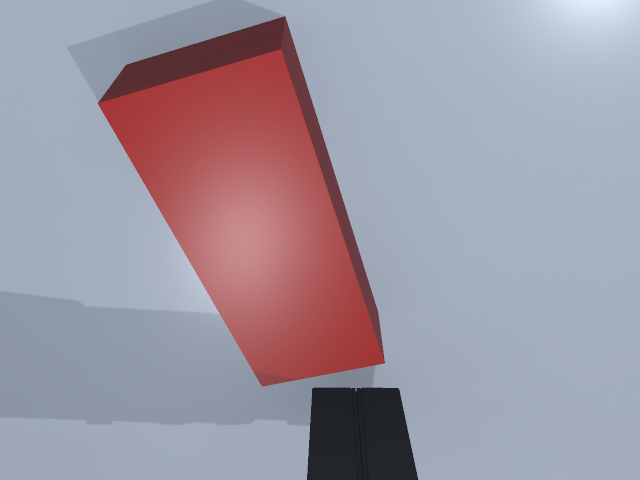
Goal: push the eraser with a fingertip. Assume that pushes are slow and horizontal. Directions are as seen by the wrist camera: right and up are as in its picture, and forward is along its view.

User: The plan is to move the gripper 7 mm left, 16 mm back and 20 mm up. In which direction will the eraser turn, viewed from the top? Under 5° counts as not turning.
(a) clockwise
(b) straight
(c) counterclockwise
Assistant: b
